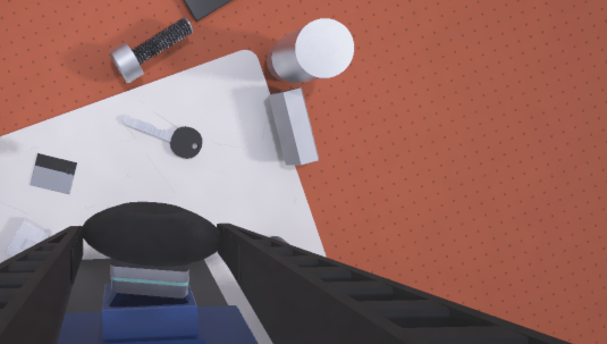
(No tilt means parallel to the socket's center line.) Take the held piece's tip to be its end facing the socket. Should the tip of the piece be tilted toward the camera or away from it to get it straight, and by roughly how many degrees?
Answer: Toward the camera, 19.7°
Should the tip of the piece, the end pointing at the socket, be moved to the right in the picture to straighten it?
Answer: Yes
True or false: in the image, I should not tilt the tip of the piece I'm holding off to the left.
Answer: True
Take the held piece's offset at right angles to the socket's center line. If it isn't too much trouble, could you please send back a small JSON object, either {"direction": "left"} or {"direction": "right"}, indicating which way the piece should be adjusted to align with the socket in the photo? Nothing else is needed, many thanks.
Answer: {"direction": "left"}
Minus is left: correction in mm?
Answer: -0.9 mm
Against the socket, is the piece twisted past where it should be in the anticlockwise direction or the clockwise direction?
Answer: clockwise
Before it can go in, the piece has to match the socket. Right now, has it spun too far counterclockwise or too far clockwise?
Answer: clockwise
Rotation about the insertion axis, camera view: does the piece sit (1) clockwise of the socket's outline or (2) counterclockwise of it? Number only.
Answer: 1
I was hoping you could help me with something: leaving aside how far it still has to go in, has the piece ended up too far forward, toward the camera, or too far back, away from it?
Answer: back
